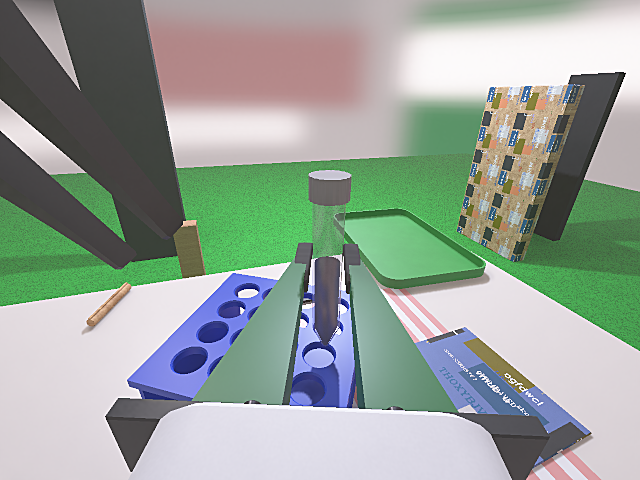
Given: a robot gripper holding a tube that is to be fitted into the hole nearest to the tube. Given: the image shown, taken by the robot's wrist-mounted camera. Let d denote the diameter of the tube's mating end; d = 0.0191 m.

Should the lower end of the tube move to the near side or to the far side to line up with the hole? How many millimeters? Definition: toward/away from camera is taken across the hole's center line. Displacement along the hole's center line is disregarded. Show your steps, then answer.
Leading end at [325, 343], hole at [319, 353]
Gap along the axis ≈ 2.9 mm
Pushed straight in, it lands at [325, 346]
Its miss has a component of 7.4 px to the far side
Scale that way ≈ 1.06 px/mm
Offset = 7.4 / 1.06 = 7.0 mm
Answer: near side, 7.0 mm
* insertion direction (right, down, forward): [-0.01, 0.90, 0.43]
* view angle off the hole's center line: 43°
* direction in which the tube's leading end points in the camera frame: [-0.01, 0.90, 0.43]
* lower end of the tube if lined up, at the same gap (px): [319, 350]
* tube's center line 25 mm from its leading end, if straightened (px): [326, 316]
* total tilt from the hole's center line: 0°
